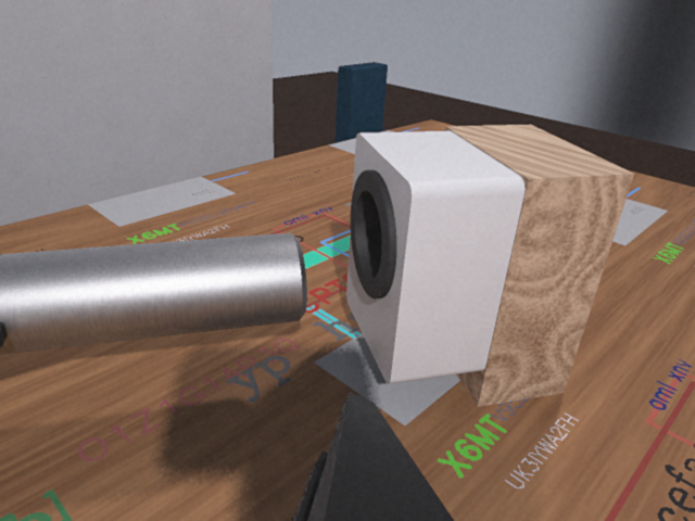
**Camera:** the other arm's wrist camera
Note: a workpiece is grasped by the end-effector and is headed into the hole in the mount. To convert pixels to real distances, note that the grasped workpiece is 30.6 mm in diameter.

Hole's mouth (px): [367, 235]
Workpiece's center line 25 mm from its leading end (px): [226, 283]
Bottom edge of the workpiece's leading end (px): [303, 314]
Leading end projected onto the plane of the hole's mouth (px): [364, 270]
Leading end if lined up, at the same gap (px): [299, 240]
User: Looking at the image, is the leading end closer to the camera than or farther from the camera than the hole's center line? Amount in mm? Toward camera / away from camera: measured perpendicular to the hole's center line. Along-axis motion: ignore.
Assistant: 6.4 mm farther
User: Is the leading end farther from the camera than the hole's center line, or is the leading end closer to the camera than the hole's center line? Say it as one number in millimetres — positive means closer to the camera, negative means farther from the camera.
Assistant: -6.4
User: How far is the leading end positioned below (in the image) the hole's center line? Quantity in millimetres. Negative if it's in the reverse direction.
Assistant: 12.4
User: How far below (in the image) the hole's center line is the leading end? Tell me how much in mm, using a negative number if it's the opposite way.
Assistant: 12.4
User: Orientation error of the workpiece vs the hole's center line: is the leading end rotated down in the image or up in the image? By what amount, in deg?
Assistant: 0.2° up
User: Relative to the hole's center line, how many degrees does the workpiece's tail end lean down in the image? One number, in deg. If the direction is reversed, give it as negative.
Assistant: 0.2
